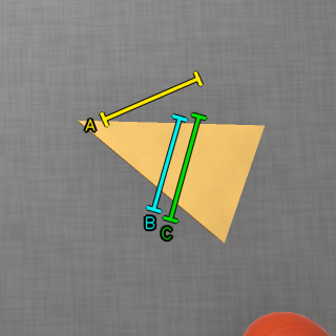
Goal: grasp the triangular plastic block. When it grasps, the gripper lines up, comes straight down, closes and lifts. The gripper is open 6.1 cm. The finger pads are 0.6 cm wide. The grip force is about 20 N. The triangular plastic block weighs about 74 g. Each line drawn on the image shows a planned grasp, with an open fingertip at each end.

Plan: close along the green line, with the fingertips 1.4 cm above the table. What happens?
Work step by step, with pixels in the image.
Open fingertips: [170, 219] and [198, 116]
Way in: clear.
The fingers overlap it by 1.1 cm from their tips.
Width at the pads: 4.7 cm
Once gripped, the pads press on it about 20° from head-on.
Weight: about 74 g
Center of mass: [184, 161], 0.1 cm horizontally from the middle of where it's gripped
The pads can hold that.
Answer: It's held firmly, and lifts cleanly.
